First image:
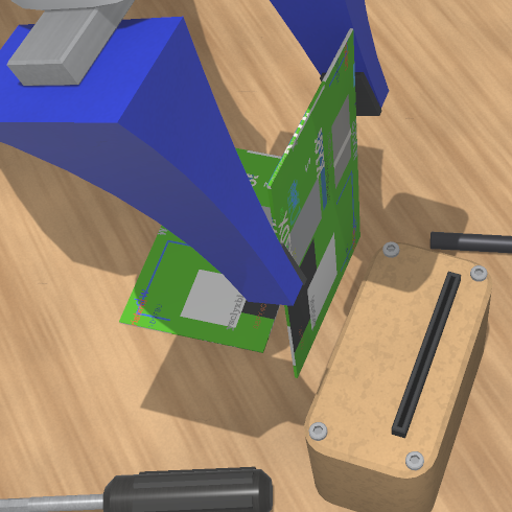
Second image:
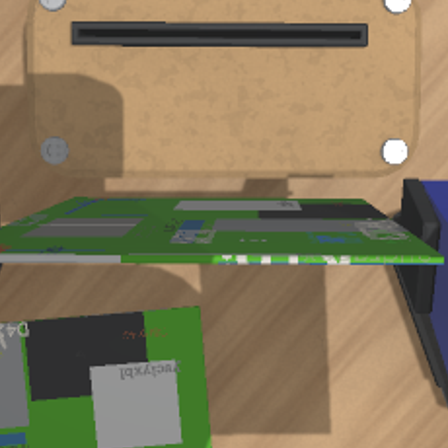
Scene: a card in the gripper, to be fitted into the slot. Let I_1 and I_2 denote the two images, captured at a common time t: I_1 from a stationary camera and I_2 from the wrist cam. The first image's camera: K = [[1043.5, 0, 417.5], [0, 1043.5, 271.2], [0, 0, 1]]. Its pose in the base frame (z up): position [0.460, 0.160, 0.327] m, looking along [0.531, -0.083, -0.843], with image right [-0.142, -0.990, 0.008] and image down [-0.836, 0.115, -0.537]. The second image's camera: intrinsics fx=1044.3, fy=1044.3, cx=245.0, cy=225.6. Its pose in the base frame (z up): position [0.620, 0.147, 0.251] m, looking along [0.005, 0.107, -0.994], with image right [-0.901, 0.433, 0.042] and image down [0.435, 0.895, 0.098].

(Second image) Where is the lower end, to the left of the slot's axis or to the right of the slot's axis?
Left
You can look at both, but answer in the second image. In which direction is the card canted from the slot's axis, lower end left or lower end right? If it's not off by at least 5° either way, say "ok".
ok
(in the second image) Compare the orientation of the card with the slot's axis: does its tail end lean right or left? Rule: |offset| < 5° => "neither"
neither
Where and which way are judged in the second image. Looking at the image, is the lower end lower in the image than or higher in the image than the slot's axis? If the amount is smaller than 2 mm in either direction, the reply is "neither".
Lower
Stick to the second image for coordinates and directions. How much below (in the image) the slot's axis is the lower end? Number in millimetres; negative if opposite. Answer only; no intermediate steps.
31.6
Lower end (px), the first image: (329, 304)
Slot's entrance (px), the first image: (427, 347)
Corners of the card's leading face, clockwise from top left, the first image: (356, 239), (358, 240), (299, 374), (296, 373)
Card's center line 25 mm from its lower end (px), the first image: (325, 255)
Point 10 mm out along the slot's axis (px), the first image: (428, 331)
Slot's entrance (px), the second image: (220, 33)
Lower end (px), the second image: (218, 200)
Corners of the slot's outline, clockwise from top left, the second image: (83, 29), (355, 31), (355, 38), (83, 36)
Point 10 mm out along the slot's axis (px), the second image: (221, 29)
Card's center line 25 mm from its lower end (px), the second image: (212, 211)
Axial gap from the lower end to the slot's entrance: 8.9 mm
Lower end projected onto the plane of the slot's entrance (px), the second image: (217, 196)
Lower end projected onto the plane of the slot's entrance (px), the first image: (330, 318)
